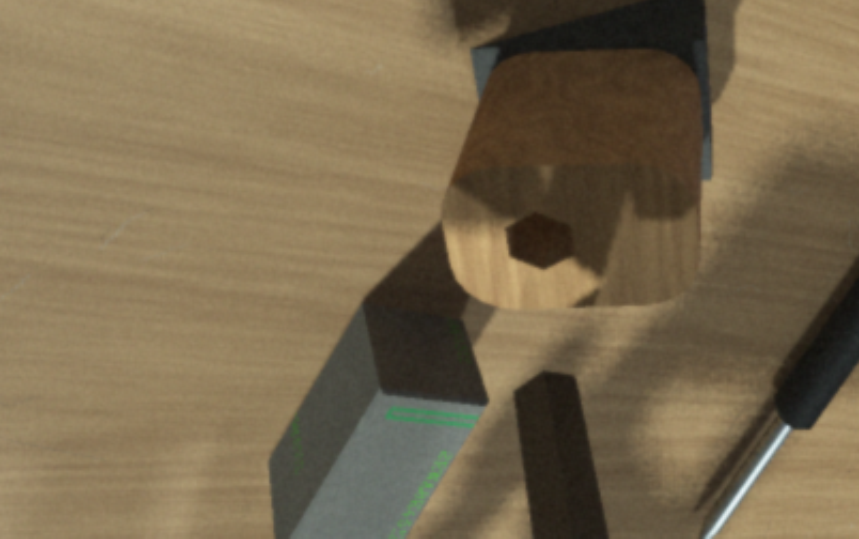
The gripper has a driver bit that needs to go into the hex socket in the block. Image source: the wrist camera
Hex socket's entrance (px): (539, 241)
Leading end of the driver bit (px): (545, 392)
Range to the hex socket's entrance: 14.1 cm
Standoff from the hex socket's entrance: 5 mm
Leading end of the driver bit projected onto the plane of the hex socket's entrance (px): (550, 364)
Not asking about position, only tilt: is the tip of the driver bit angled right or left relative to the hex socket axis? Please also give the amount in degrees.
Left, 17°
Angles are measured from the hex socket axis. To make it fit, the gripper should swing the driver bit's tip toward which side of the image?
Right
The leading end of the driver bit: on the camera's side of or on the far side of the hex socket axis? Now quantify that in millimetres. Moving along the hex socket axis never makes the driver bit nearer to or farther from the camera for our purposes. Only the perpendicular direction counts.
Far side, 22 mm
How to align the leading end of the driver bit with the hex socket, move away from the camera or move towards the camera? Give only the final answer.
Towards
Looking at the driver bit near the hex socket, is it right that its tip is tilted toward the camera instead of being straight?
No
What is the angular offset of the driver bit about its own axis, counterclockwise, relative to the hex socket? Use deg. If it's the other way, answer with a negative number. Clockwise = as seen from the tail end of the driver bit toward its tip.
-2
